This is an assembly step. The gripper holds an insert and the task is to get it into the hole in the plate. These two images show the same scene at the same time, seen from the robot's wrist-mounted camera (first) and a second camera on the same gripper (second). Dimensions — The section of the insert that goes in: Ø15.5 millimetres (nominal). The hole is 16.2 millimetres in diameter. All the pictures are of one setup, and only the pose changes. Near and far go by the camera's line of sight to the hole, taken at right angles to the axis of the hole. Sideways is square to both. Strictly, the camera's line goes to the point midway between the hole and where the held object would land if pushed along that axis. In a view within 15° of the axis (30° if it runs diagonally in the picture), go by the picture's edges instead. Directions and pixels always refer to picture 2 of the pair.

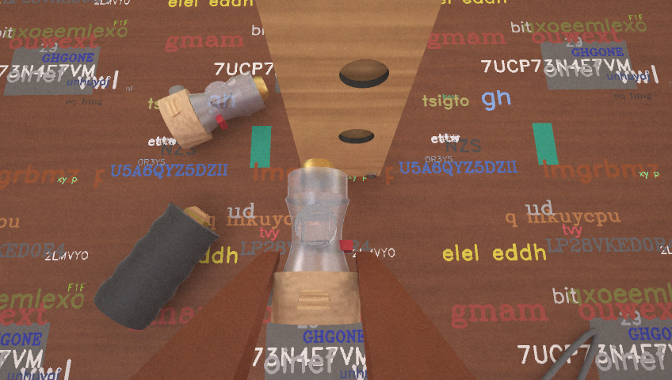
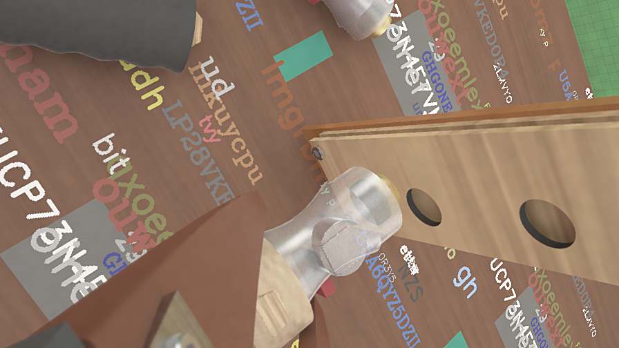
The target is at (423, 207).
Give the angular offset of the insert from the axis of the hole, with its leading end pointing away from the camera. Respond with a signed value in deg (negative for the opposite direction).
0
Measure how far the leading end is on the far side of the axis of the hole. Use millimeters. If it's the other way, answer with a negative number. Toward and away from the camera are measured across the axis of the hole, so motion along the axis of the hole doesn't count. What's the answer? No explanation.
-12.6
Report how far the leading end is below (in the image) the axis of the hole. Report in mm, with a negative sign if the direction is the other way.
-12.5
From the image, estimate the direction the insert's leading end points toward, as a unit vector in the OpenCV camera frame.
[0.76, -0.51, 0.41]

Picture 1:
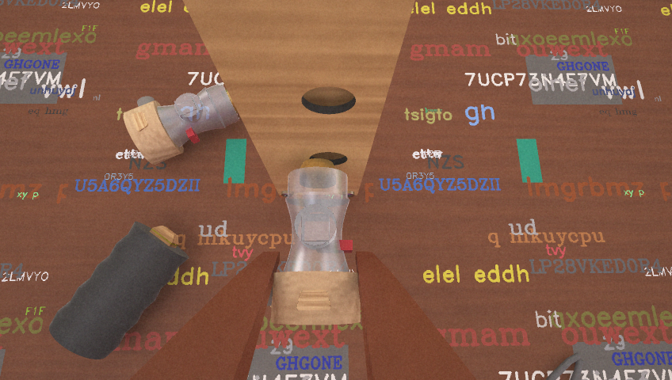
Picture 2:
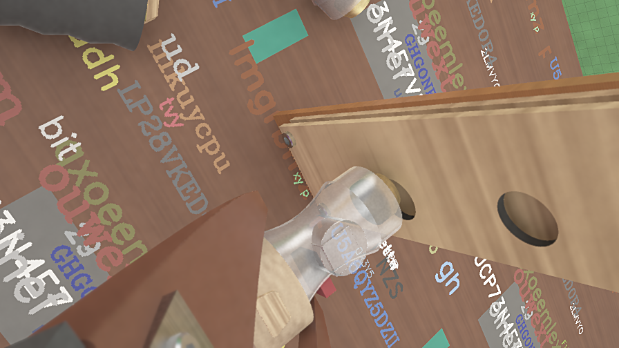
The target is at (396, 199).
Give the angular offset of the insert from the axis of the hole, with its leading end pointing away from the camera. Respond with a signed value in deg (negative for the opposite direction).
0
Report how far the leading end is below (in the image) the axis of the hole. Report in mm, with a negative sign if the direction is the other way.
-4.6
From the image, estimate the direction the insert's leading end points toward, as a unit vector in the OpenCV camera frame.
[0.76, -0.51, 0.41]

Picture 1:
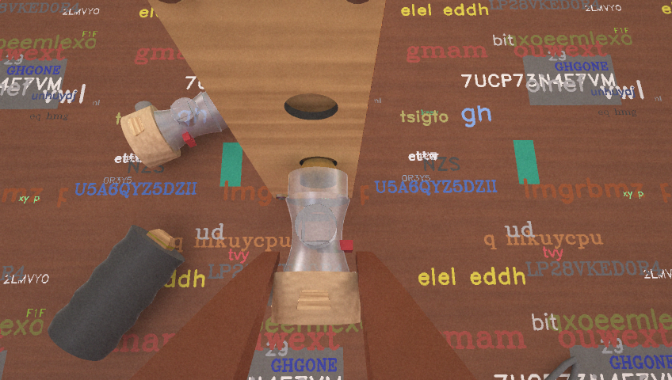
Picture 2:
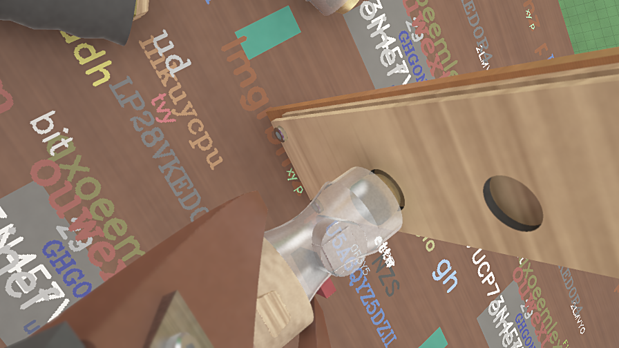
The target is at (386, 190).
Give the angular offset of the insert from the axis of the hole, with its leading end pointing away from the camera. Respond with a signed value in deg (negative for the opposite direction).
0
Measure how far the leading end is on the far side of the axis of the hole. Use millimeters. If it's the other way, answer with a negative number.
0.0
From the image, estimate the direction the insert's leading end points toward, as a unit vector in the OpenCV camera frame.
[0.76, -0.51, 0.41]

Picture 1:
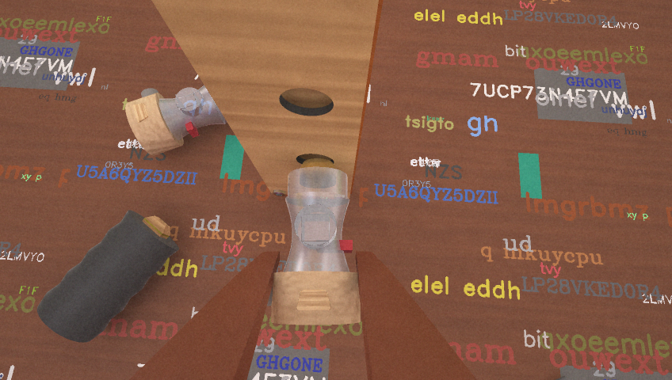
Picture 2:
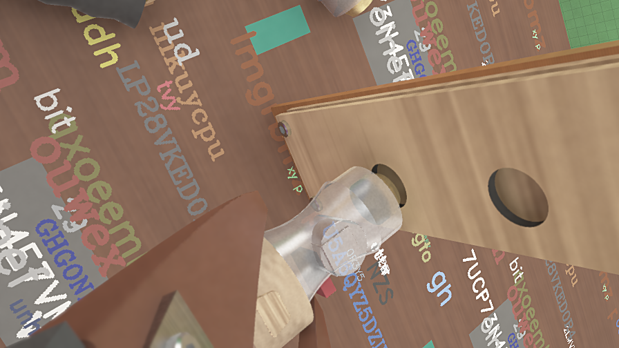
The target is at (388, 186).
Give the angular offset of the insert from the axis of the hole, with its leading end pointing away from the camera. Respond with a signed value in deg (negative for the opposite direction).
-2
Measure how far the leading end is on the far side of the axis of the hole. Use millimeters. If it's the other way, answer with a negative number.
+1.7
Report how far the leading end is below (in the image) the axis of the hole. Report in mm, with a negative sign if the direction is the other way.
+0.6
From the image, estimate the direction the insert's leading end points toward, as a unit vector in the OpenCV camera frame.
[0.76, -0.51, 0.41]
